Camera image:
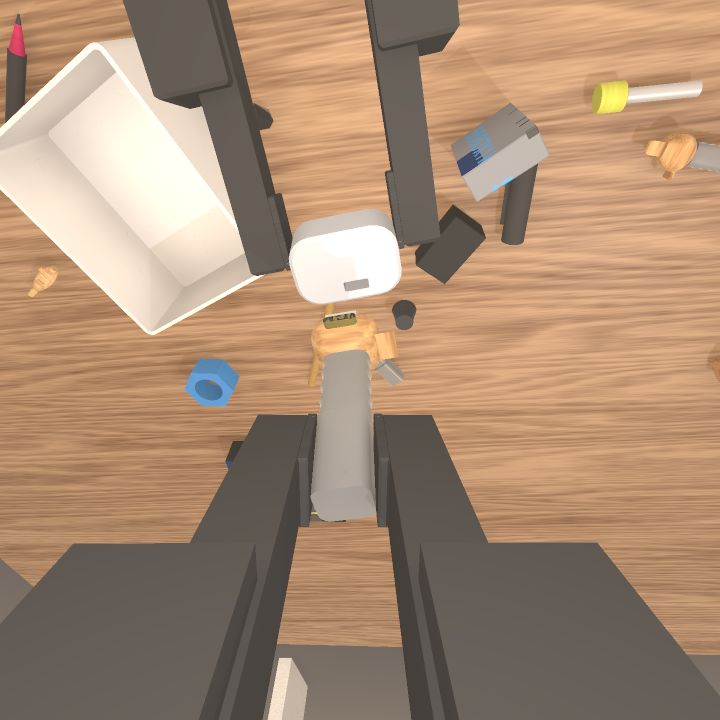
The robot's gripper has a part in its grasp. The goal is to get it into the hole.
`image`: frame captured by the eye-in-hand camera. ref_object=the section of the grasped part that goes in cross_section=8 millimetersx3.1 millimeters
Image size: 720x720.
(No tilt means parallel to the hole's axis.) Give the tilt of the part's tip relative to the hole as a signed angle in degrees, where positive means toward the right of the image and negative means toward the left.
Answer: +2°
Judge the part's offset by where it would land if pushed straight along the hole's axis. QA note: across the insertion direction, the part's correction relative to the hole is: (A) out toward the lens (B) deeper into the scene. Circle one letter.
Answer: A
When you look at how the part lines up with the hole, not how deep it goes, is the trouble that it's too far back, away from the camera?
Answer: Yes
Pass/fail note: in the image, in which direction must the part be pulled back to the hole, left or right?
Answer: Right
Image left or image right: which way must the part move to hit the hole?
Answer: Image right
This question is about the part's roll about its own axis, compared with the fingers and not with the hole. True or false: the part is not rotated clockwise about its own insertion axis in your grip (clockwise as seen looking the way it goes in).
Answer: True
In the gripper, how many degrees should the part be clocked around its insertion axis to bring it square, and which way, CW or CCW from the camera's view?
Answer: 12° CW
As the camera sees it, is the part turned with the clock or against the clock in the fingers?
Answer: against
